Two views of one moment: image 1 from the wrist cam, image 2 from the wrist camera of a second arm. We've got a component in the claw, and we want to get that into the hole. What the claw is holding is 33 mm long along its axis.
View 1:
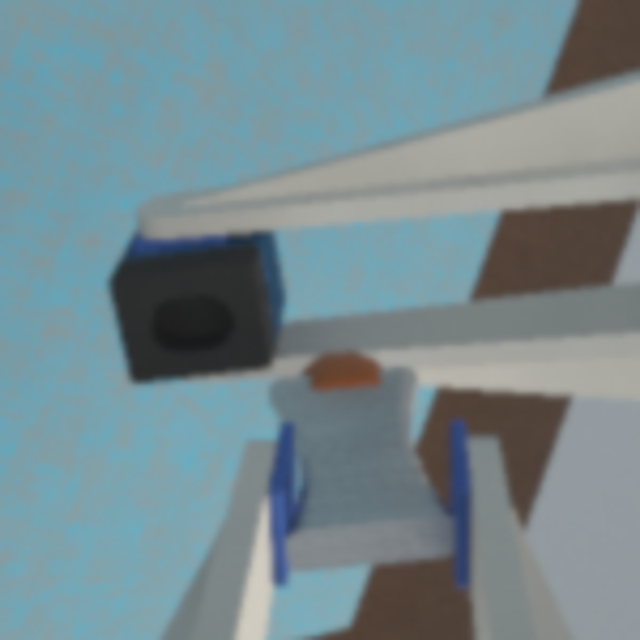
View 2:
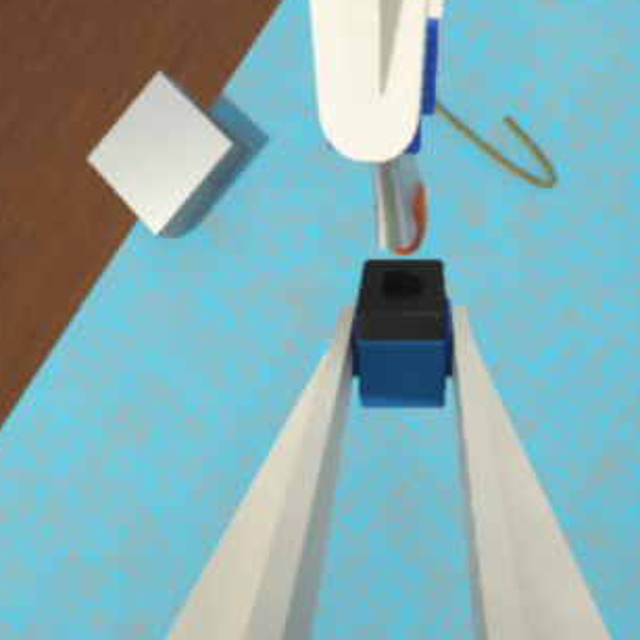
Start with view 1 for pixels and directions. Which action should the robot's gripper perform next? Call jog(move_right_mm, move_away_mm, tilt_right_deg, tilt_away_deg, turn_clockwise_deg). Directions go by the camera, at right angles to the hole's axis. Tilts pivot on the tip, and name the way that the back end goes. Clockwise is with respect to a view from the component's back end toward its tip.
jog(-21.2, 9.8, -10, -4, -7)
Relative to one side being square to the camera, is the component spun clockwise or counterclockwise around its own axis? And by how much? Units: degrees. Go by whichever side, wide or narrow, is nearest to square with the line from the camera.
Clockwise, 8°
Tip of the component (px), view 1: (339, 367)
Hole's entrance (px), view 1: (191, 324)
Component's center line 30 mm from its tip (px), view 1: (370, 525)
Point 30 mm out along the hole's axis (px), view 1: (152, 430)
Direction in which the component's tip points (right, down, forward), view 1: [-0.14, -0.42, 0.90]
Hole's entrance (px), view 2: (402, 283)
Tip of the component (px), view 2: (406, 241)
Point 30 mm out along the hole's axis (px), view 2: (400, 148)
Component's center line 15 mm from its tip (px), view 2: (392, 159)
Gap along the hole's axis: 21.9 mm
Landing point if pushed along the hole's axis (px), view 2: (407, 353)
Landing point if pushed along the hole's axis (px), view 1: (345, 295)
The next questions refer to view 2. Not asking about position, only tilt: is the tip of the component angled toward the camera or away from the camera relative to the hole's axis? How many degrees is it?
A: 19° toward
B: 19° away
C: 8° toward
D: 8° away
D
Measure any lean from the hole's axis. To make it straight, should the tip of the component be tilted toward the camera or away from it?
The tip should be tilted 8° toward the camera.
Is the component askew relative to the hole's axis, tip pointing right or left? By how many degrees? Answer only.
Right, 8°
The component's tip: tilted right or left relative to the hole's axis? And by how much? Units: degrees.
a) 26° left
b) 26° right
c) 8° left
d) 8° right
d
